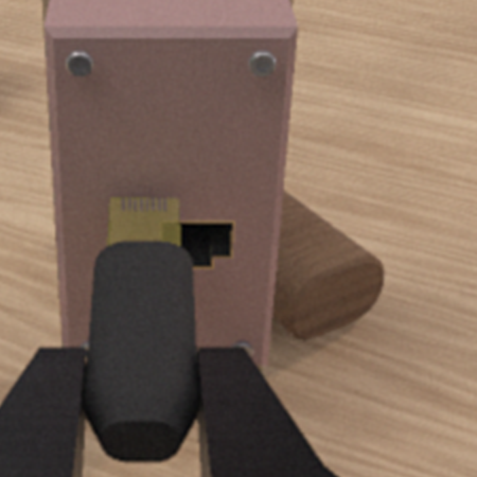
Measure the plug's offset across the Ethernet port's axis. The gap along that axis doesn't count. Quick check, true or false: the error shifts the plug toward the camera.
True

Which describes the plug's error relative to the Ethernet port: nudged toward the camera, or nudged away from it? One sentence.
It's nudged toward the camera.

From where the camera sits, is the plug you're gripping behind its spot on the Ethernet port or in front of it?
In front

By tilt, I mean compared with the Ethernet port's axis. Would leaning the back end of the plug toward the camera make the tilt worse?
No

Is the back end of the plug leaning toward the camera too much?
No

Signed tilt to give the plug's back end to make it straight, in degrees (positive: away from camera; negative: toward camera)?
-5°

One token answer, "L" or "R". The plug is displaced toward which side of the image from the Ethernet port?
L

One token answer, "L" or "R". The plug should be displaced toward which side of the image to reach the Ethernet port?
R
